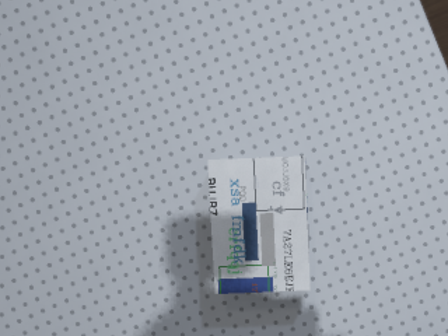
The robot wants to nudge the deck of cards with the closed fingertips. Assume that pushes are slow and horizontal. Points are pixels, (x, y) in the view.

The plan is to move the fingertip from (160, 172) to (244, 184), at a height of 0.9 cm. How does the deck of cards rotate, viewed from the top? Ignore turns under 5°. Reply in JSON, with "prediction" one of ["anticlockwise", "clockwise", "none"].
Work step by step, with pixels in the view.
In the view, it goes mostly right.
The center of mass is at (261, 224).
The push's line passes above the center of mass.
Pushing right, above the center of mass, turns it clockwise.
Answer: {"prediction": "clockwise"}
